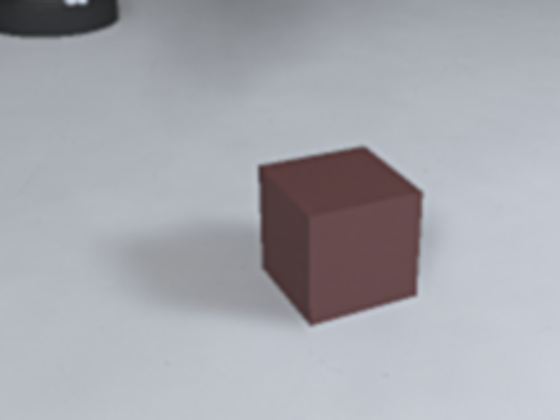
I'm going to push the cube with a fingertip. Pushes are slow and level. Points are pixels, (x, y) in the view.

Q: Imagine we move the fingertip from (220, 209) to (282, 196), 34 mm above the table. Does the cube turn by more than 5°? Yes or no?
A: Yes
